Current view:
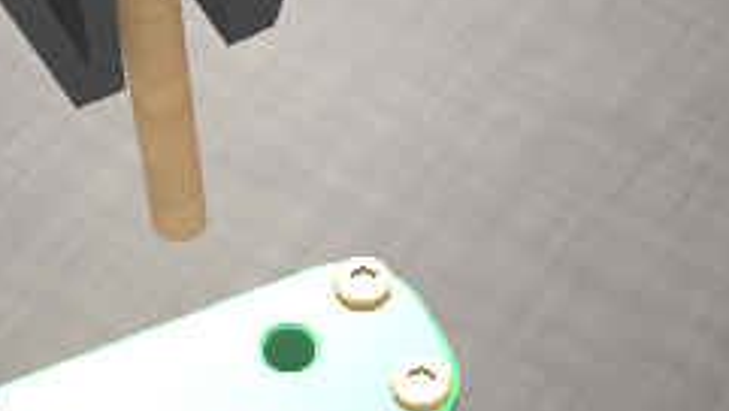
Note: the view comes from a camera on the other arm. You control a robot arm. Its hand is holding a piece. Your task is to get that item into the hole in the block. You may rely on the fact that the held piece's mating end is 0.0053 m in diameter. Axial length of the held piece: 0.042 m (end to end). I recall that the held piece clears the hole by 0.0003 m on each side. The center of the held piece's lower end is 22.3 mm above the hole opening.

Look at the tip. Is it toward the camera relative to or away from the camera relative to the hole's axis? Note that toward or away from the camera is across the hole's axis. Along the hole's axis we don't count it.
Away

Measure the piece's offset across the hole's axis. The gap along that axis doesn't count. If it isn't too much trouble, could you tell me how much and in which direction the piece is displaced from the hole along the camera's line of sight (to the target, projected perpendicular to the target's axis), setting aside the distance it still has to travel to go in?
1 mm away from the camera

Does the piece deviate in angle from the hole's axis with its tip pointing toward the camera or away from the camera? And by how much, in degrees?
0.0°

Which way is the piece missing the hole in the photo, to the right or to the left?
It's missing it to the left.

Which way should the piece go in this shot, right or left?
It should go right.
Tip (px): (179, 219)
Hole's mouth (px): (289, 348)
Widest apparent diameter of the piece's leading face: 55 px
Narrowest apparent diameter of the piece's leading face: 44 px
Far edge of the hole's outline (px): (286, 326)
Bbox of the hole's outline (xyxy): [262, 325, 316, 370]
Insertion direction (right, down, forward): [0.00, 0.47, 0.88]
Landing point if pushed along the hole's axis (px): (198, 347)
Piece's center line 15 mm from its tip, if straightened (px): (164, 114)
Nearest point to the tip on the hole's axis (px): (282, 220)
